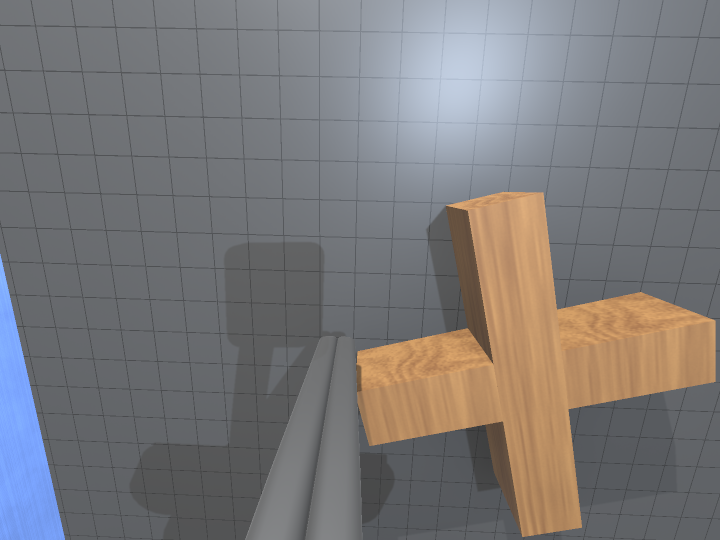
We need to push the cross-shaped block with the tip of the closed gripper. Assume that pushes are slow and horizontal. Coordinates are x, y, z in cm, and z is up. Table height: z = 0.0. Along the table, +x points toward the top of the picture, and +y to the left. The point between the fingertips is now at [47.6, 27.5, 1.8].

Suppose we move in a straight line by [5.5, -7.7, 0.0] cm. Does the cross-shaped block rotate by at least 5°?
Yes
